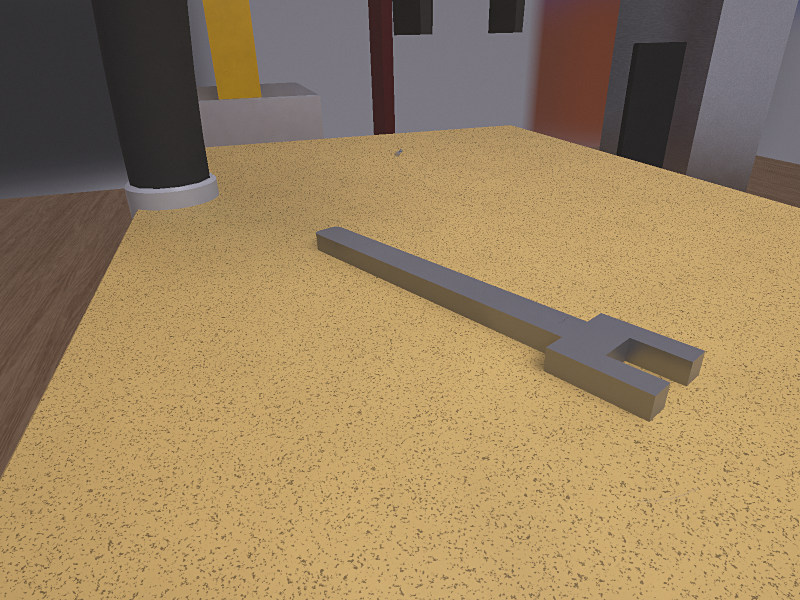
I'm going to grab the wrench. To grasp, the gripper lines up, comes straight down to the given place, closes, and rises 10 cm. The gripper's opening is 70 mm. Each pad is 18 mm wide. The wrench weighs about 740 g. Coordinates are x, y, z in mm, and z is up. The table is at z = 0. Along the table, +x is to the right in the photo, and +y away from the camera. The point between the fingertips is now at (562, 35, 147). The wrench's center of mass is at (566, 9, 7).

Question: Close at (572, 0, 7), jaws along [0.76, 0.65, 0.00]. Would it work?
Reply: Yes.
